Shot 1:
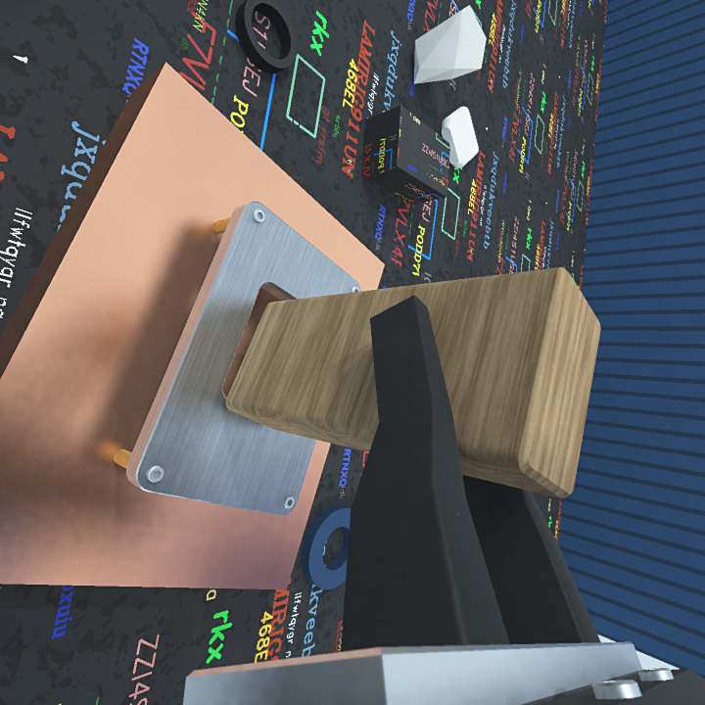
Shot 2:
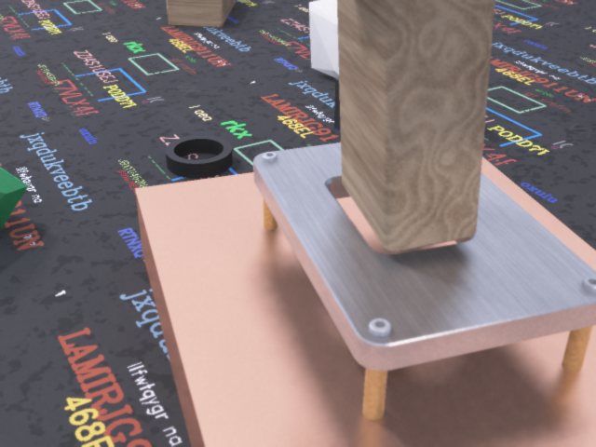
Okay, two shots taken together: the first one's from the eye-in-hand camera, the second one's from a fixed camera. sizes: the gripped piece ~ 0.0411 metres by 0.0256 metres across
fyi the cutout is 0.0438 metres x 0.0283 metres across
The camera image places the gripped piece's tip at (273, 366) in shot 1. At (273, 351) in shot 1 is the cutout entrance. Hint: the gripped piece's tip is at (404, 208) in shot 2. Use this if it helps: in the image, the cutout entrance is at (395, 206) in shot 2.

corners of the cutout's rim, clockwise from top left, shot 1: (265, 280), (317, 315), (282, 419), (221, 396)
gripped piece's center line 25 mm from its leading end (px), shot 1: (317, 369)
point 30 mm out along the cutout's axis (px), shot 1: (331, 355)
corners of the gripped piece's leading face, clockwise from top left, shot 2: (344, 183), (417, 171), (473, 236), (389, 253)
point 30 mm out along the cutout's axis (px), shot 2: (403, 109)
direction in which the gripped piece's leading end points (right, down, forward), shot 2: [0.06, 0.85, 0.53]
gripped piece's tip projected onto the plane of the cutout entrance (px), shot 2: (404, 216)
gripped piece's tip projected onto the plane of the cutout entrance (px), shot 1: (269, 365)
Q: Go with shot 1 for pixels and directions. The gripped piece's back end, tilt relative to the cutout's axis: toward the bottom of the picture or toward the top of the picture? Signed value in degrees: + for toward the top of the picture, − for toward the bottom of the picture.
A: 1.2
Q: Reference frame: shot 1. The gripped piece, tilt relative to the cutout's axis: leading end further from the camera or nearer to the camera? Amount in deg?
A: 3.5° further
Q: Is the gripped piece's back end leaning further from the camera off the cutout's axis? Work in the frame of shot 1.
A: no
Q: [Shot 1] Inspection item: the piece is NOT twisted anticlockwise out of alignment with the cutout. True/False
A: True
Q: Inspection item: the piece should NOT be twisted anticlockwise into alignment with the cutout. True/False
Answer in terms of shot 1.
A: False
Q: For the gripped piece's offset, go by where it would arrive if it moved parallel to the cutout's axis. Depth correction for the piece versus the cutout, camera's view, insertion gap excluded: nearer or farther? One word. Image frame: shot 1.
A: farther
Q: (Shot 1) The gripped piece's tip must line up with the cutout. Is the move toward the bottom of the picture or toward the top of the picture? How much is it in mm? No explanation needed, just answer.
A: 5 mm up
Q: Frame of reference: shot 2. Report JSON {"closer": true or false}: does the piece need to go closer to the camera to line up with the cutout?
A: {"closer": false}
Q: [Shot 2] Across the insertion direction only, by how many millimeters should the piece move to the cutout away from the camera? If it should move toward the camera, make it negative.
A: +5 mm
